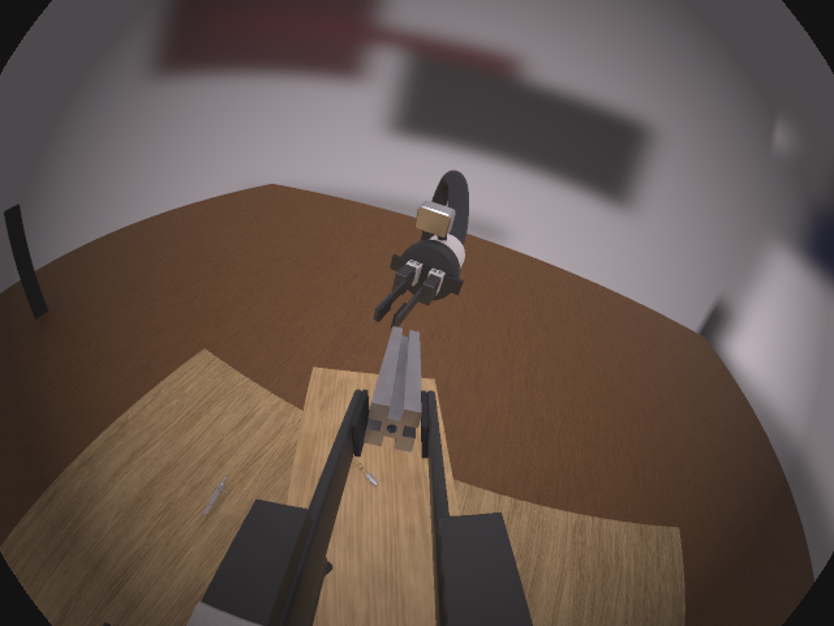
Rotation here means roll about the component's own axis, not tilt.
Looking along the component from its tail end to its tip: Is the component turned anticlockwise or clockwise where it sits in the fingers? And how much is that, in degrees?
Clockwise, 13°
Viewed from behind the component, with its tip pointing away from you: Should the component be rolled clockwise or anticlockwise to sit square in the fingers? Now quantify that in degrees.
Anticlockwise, 13°
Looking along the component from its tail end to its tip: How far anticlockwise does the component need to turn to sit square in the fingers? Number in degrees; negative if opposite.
13
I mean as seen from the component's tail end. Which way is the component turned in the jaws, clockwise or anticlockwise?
Clockwise
